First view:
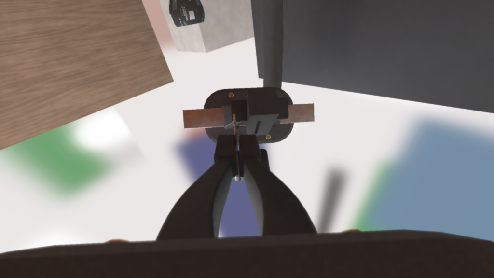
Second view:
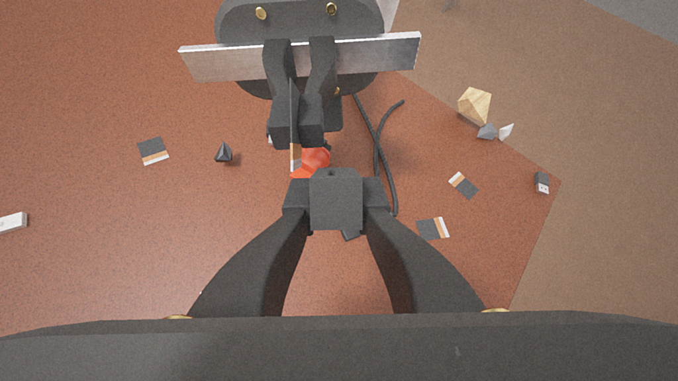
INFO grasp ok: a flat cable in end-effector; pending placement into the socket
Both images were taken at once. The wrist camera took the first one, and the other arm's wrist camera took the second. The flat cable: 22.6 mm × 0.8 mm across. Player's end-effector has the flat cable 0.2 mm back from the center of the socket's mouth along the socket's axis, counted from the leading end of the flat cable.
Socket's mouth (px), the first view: (257, 128)
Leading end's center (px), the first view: (234, 122)
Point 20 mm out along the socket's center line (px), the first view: (260, 159)
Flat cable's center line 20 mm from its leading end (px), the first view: (237, 158)
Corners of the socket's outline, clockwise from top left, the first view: (258, 121), (261, 120), (257, 133), (254, 133)
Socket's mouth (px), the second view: (331, 171)
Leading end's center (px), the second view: (296, 168)
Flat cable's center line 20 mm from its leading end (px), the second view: (296, 117)
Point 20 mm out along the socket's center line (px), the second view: (330, 113)
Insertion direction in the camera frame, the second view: [0.01, 0.98, 0.17]
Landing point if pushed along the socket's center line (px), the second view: (296, 169)
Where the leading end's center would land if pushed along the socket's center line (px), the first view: (234, 122)
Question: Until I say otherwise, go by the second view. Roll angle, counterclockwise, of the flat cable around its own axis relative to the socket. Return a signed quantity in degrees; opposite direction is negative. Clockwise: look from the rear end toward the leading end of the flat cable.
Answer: 0.0
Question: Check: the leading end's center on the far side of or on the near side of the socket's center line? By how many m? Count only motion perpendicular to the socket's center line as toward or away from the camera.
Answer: 0.0136 m to the far side
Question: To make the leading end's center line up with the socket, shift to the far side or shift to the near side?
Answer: Near side
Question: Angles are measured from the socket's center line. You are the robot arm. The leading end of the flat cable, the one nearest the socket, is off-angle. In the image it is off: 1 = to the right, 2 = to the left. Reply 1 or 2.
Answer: 2
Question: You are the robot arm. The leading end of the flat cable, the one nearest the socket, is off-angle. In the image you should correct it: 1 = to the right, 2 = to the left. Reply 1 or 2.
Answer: 1
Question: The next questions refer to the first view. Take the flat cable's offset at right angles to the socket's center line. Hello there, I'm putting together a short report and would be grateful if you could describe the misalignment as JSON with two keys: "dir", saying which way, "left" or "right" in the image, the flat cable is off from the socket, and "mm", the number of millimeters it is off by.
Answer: {"dir": "left", "mm": 13.3}
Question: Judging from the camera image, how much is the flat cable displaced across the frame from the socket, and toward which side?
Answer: 13.3 mm toward the left
